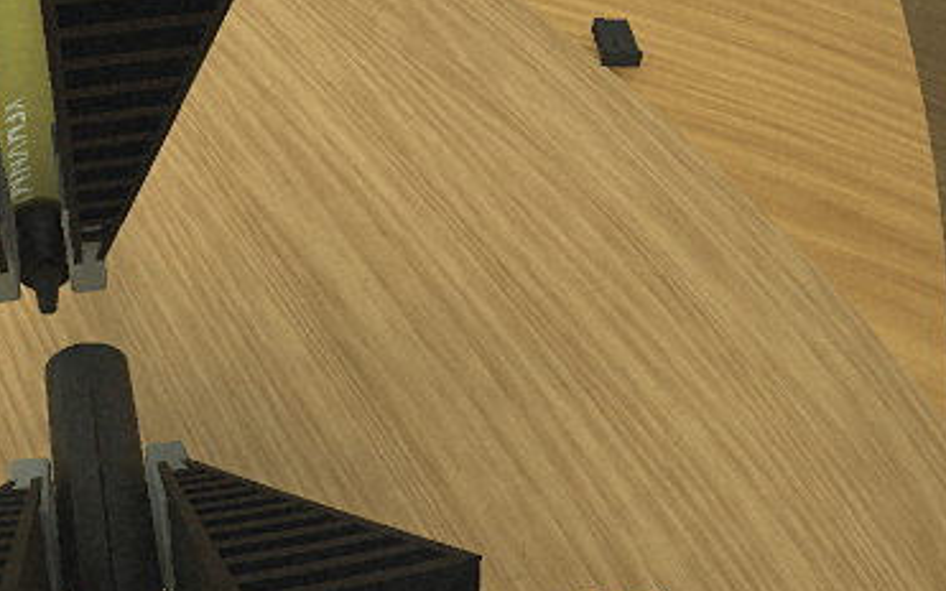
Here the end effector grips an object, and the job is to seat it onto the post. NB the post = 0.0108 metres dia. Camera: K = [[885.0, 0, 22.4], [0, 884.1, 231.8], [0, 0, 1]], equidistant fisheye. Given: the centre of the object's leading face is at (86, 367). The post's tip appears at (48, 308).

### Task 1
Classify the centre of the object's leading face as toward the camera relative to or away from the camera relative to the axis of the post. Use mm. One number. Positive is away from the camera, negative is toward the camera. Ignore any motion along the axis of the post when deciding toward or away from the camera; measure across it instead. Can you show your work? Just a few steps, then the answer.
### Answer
Leading end at (86, 367), post at (48, 308)
Gap along the axis ≈ 5.2 mm
Pushed straight on, it lands at (83, 345)
Its miss has a component of 39.8 px away from the camera
Scale that way ≈ 3.27 px/mm
Offset = 39.8 / 3.27 = 12.2 mm
Answer: +12.2
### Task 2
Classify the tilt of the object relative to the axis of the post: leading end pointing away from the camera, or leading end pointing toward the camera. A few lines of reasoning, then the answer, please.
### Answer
Leading end at (86, 367)
30 mm back along its center line: (103, 510)
If it were straight, that would be at (103, 515)
The difference has a component of 4.7 px toward the camera
At about 2.48 px/mm, that's 4.7 / 2.48 = 1.9 mm
Its back end leans asin(1.9 / 30) = 4° that way, so its leading end points away from the camera
Answer: away
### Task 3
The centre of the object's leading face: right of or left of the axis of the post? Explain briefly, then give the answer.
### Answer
Leading end at (86, 367), post at (48, 308)
Gap along the axis ≈ 5.2 mm
Pushed straight on, it lands at (83, 345)
Its miss has a component of 30.9 px right
Scale that way ≈ 5.49 px/mm
Offset = 30.9 / 5.49 = 5.6 mm
Answer: right
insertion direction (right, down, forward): [-0.06, -0.73, 0.68]
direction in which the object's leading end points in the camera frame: [-0.05, -0.68, 0.73]
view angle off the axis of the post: 52°
